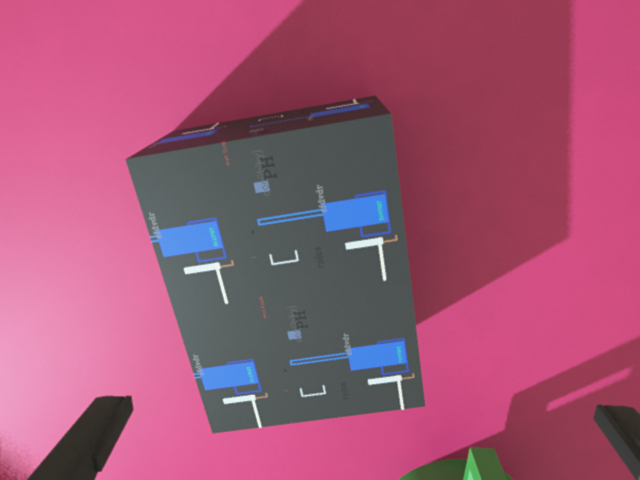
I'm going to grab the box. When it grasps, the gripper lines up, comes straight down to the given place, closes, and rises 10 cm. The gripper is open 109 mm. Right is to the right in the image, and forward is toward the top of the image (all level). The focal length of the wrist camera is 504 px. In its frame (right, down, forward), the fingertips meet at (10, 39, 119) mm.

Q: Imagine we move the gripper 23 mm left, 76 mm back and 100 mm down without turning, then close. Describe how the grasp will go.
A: A finger catches its edge, and pushes it aside.

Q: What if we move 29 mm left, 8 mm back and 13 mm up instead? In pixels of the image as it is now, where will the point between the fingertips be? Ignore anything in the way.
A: (234, 477)

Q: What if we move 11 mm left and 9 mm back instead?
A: (318, 434)

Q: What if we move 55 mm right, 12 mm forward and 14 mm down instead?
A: (580, 331)

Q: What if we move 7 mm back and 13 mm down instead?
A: (358, 396)

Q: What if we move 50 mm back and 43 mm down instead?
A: (350, 437)

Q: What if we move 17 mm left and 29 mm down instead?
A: (298, 338)
